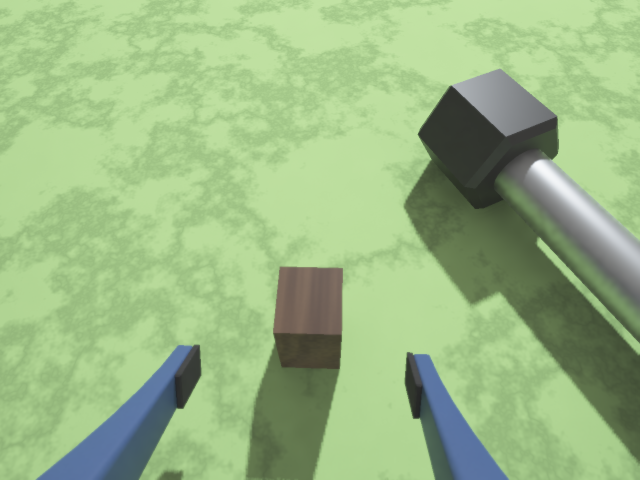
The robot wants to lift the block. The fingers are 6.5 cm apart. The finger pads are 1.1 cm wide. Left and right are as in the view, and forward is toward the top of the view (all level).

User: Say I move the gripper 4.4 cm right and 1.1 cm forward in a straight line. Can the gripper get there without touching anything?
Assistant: No
